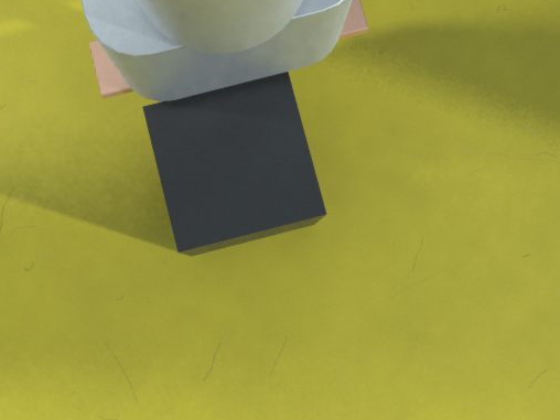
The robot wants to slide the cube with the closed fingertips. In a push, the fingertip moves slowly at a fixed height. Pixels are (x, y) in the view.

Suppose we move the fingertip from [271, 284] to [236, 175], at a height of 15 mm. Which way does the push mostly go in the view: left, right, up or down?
up

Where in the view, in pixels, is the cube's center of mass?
[235, 170]

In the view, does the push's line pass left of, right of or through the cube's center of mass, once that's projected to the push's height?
Through it

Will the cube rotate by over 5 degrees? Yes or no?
No
